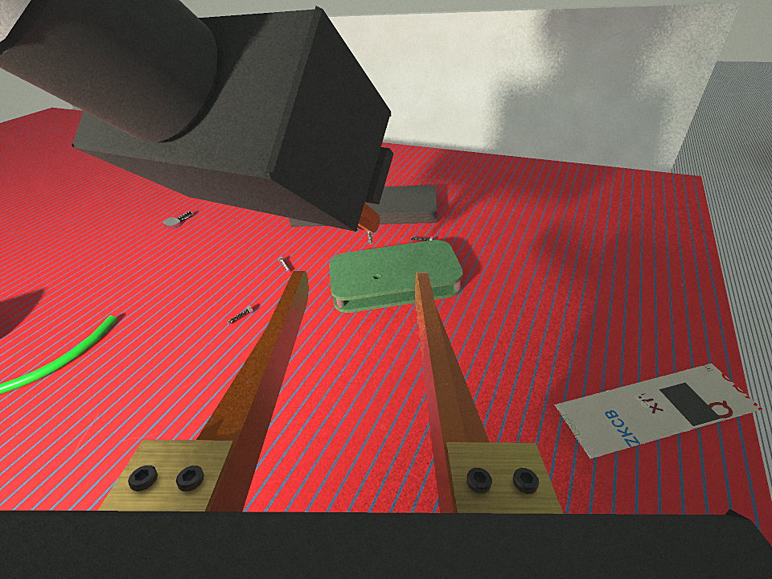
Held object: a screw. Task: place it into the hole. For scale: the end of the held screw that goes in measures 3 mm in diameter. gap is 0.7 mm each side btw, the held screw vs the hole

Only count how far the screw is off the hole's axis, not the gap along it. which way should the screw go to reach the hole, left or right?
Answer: right

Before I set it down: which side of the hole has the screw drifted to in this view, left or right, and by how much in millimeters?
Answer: Left, 1.3 millimeters

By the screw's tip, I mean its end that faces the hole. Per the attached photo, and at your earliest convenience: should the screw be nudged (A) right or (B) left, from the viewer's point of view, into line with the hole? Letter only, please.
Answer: A

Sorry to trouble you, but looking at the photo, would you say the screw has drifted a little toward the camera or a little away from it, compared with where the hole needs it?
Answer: away
